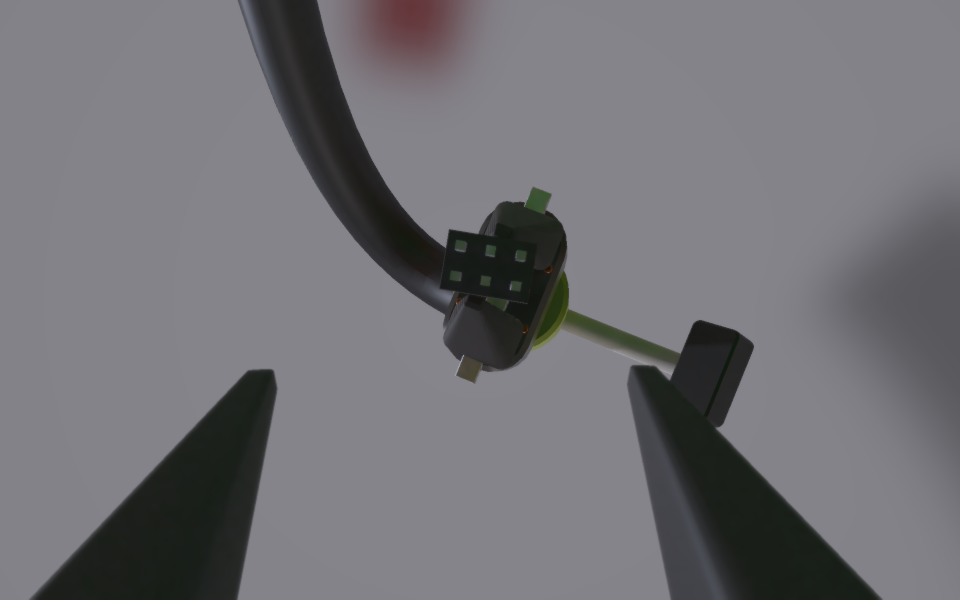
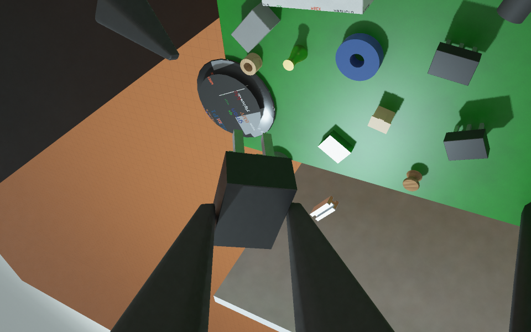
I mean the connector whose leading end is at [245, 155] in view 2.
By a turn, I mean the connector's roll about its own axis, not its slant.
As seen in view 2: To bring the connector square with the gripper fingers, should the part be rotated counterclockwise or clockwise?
Counterclockwise

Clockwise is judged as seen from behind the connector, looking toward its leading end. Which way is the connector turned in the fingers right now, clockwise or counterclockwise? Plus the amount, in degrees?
Clockwise, 12.7°

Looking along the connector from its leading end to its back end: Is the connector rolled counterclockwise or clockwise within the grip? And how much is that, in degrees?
Counterclockwise, 12.7°
